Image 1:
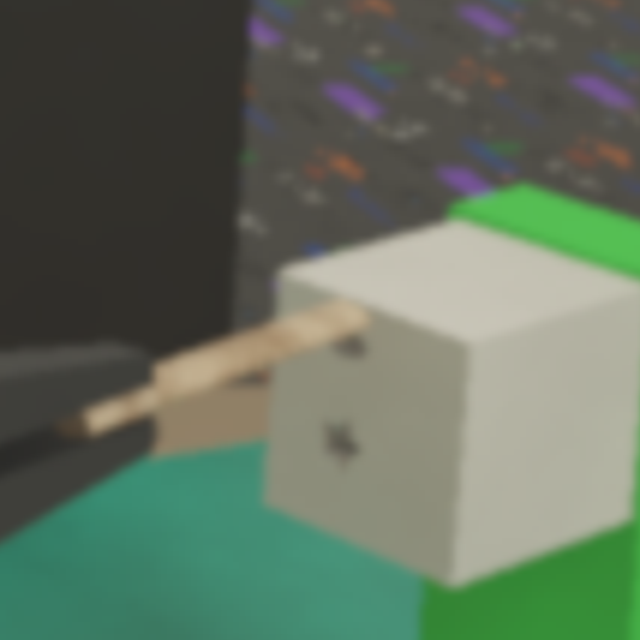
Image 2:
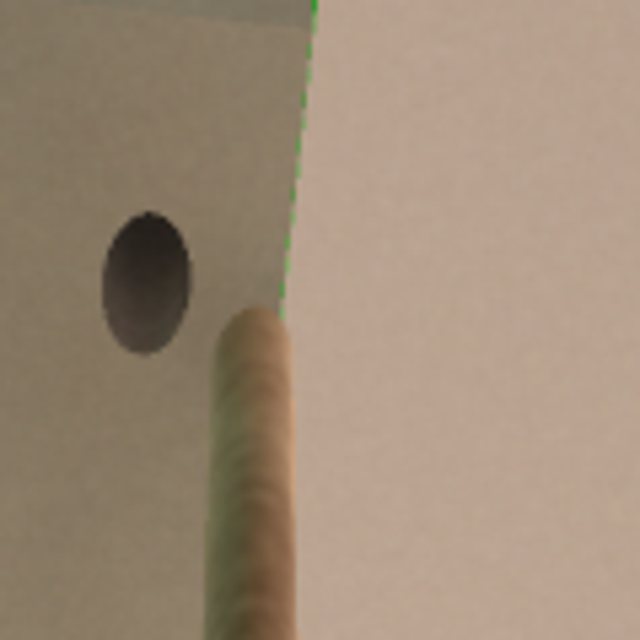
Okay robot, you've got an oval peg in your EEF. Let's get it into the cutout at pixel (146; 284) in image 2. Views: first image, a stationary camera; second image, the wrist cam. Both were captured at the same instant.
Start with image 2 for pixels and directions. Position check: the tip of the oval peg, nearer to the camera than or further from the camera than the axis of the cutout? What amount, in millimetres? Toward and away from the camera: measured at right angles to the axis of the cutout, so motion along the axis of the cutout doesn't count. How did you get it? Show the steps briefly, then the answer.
Image 2: leading end at x=251, y=371, cutout at x=146, y=284
Image 1: leading end at x=348, y=315, cutout at x=346, y=343
Let g be the gap along the axis, d the offset away from image 2's camera, and s the offset to the right in image 2
s ≈ 7.3 mm
In image 2 it looks 4.7 mm out along the axis: 0.36 g + 0.93 d - 0.04 s = 4.7
In image 1 it looks -1.9 mm out along the axis: 0.69 g - 0.64 d - 0.33 s = -1.9
Solving: g = 4.2 mm, d = 3.7 mm
So: further, 3.7 mm

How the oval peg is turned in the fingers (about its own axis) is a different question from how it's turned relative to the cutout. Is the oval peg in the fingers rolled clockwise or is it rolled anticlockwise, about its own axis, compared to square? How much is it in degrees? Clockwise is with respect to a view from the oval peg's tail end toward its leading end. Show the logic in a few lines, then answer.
Across its leading end, its midline runs from x=210, y=366 to x=292, y=375
Square in the fingers, that would run from x=210, y=371 to x=293, y=370
So it's rolled about 8° clockwise
So: clockwise, 8 degrees

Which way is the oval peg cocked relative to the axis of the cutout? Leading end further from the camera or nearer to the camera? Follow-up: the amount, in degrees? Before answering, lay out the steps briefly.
If it were straight, the oval peg would be seen about 22° from end-on
It's seen about 29° from end-on
Its tail end leans 29 - 22 = 7° further from the camera, so its leading end points nearer to the camera
So: nearer, 7 degrees
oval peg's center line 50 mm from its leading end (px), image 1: x=185, y=377
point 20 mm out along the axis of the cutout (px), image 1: x=274, y=365
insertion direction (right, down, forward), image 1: [0.79, -0.11, 0.61]
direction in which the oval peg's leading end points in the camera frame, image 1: [0.71, -0.11, 0.70]
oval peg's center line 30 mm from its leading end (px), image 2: x=249, y=628
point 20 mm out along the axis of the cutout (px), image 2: x=135, y=407
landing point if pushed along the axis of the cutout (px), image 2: x=252, y=346
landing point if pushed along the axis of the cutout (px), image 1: x=363, y=311

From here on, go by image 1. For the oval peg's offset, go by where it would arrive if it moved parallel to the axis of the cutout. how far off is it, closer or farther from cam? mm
closer, 6.7 mm

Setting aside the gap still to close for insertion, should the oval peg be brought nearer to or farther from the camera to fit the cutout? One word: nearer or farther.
farther

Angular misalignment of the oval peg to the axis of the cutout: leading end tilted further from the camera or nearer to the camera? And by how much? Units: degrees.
further, 6 degrees

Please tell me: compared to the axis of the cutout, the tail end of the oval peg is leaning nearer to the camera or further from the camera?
nearer
